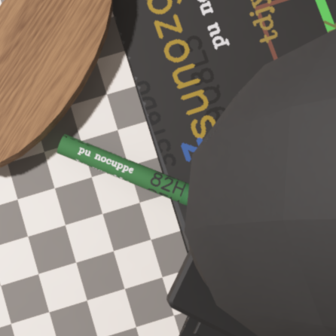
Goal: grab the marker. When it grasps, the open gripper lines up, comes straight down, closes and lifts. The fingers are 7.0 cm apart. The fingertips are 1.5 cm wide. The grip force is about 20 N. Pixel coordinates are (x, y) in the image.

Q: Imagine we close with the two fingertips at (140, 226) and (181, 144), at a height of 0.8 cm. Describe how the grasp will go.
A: It's held firmly, and lifts cleanly.
